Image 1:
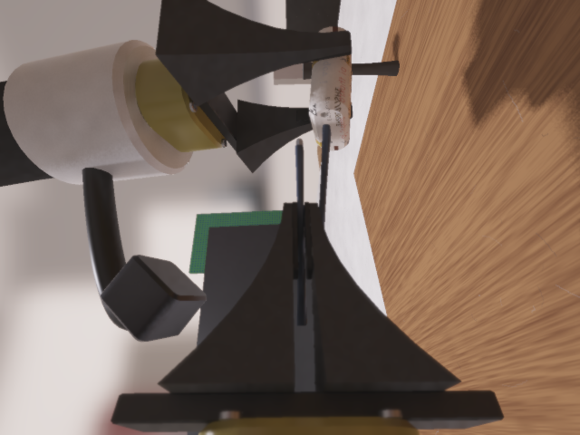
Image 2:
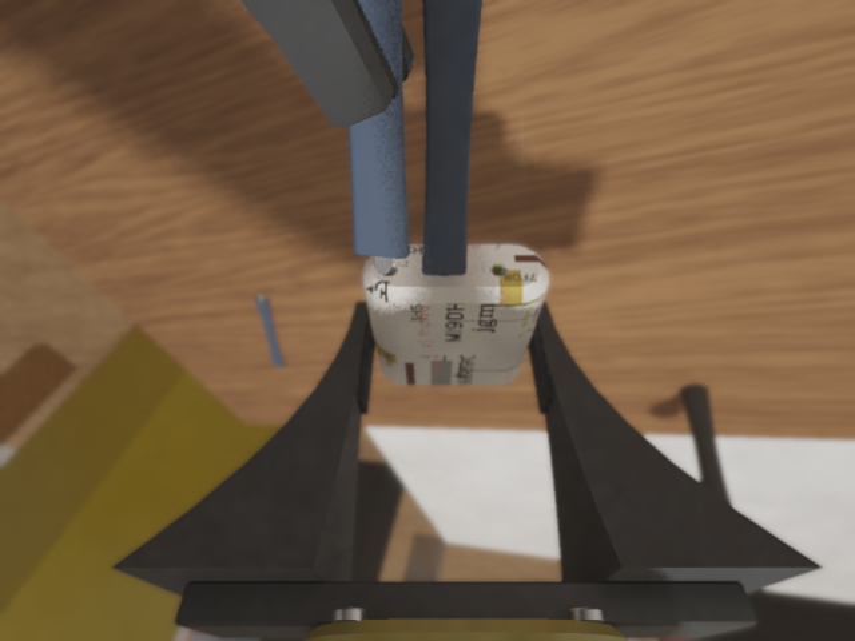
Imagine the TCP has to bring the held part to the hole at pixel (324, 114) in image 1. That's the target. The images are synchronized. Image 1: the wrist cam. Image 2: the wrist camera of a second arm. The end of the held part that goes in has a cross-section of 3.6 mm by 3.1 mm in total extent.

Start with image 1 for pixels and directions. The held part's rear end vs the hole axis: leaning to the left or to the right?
Right

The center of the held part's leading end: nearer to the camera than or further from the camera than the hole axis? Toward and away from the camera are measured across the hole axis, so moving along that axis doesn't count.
Further

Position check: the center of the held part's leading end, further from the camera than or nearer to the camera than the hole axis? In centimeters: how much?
Further, 0.2 cm

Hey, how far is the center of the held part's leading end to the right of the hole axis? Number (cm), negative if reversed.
-1.0

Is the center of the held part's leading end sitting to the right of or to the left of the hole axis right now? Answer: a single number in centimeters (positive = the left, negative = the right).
1.0

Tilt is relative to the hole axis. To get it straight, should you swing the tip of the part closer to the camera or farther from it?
farther

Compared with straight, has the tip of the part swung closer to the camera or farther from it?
closer
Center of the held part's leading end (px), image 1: [299, 139]
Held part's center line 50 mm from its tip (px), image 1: [301, 256]
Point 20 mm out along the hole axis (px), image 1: [321, 157]
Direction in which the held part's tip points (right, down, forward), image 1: [-0.01, -0.98, 0.20]
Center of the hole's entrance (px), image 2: [389, 270]
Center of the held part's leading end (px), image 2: [383, 270]
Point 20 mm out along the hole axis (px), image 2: [379, 192]
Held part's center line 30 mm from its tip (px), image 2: [374, 95]
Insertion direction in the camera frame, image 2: [0.00, 0.56, 0.83]
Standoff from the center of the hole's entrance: 1.1 cm
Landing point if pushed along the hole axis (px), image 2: [388, 307]
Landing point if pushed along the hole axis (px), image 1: [301, 116]
